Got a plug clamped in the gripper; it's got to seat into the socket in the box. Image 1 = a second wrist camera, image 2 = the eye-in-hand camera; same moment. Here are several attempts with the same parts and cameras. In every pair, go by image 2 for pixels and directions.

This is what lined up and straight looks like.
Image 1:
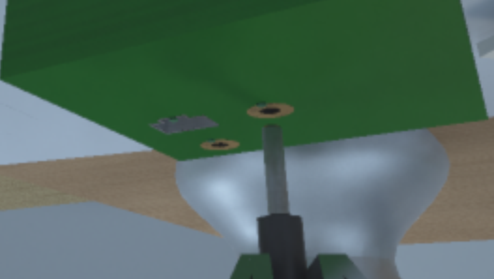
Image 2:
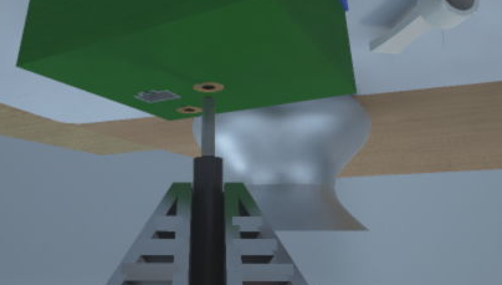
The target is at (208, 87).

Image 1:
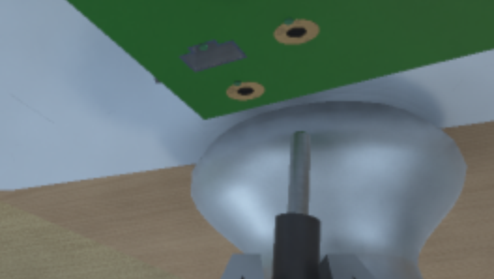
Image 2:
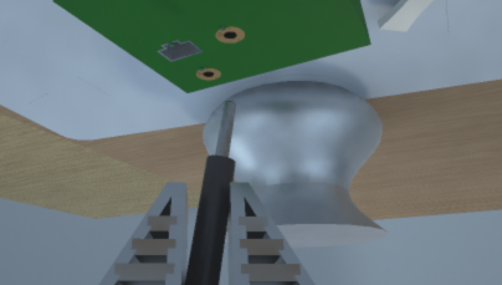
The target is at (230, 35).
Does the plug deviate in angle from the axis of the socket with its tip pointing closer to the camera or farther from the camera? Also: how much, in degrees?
0°
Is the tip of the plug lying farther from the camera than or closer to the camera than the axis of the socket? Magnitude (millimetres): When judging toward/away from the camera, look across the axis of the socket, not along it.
farther, 7 mm
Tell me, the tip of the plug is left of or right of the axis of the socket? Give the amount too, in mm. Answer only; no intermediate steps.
left, 1 mm
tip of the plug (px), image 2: (230, 102)
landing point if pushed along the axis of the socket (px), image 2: (228, 47)
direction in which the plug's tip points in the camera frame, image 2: [0.17, -0.84, 0.51]

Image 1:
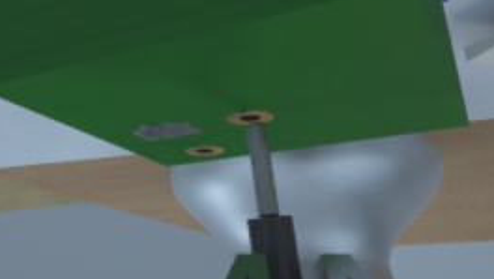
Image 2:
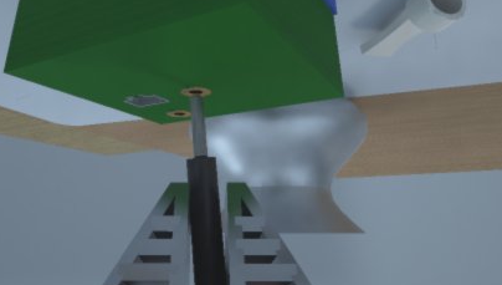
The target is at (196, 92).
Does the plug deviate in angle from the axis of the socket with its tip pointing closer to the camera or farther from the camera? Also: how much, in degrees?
closer, 5°
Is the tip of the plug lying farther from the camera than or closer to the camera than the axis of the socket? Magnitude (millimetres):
closer, 4 mm
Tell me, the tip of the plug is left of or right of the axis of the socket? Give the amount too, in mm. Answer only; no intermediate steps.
0 mm
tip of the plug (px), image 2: (196, 95)
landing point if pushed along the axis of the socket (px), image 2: (196, 88)
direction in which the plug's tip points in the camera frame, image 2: [-0.09, -0.94, 0.32]

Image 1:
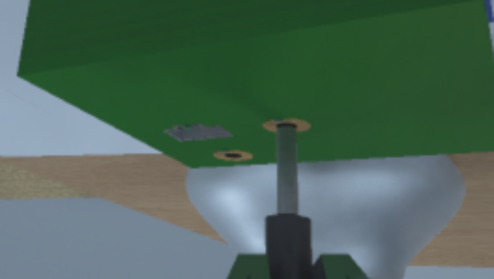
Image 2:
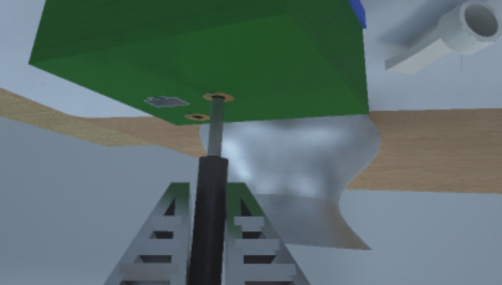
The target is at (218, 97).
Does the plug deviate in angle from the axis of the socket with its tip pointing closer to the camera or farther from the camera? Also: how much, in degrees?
0°
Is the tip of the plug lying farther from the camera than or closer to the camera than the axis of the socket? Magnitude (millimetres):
0 mm
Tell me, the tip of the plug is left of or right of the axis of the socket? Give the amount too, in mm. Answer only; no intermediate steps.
0 mm
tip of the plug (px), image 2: (218, 97)
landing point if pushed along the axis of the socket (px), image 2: (218, 97)
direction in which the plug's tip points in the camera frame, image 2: [0.08, -0.91, 0.40]

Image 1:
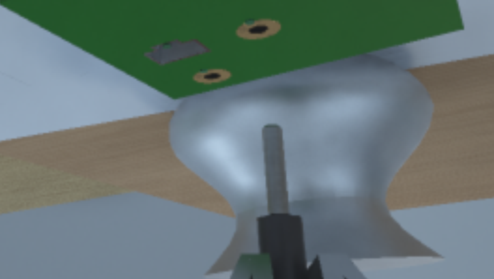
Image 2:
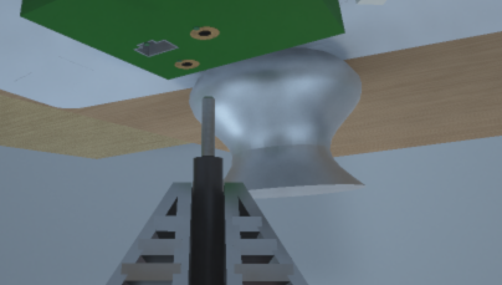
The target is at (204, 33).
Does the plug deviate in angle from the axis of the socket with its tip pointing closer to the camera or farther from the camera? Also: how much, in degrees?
0°
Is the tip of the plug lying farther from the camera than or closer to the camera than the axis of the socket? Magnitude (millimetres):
farther, 1 mm
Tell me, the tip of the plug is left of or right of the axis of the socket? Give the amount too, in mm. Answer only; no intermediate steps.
0 mm
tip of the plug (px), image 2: (208, 97)
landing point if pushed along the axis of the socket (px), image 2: (204, 34)
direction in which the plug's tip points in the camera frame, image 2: [0.00, -0.92, 0.40]

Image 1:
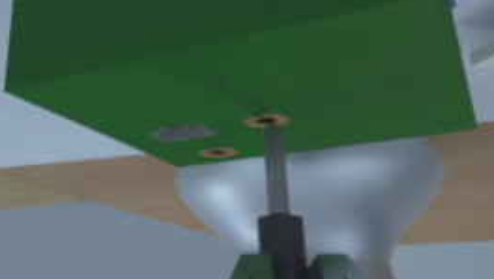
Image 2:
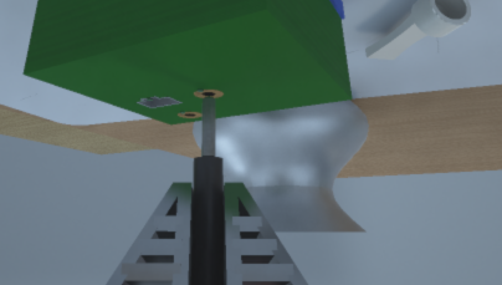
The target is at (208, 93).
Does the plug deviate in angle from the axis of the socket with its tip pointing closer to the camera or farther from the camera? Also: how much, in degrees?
0°
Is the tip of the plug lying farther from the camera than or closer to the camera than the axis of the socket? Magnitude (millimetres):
closer, 5 mm
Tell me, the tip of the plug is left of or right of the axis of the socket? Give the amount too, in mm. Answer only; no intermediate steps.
0 mm
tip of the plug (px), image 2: (208, 97)
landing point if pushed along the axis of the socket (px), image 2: (209, 89)
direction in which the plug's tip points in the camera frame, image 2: [0.01, -0.92, 0.40]
